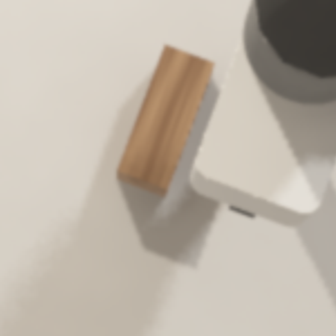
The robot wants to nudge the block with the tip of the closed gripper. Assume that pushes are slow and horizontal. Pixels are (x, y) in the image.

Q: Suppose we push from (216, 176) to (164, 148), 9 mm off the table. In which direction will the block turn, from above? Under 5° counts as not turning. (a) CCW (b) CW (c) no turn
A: b
